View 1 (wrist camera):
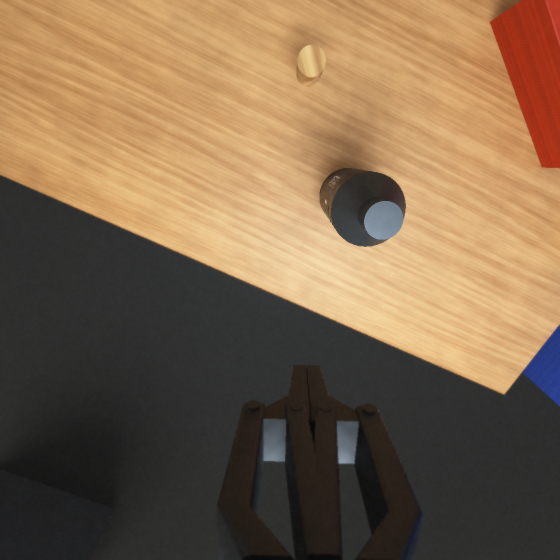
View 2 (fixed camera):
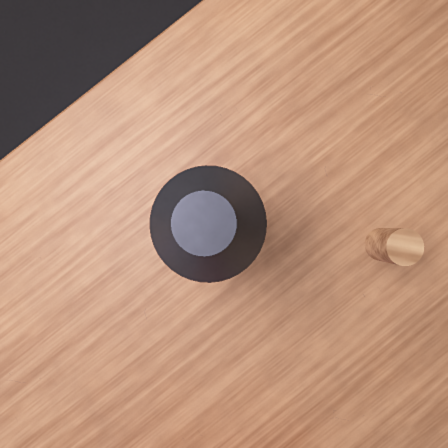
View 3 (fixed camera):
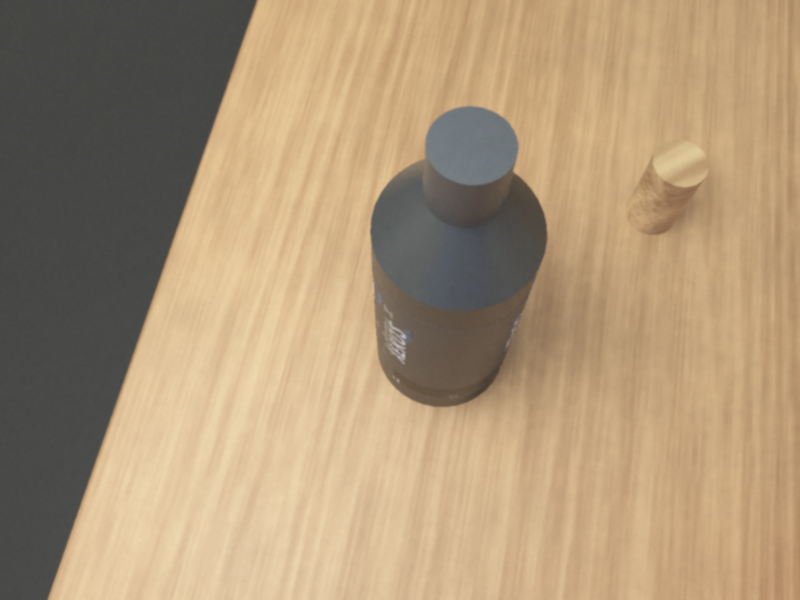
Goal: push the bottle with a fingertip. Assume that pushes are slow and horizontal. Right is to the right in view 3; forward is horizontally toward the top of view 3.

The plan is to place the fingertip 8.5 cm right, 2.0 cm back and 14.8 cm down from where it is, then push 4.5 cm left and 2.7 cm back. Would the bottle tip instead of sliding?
Yes
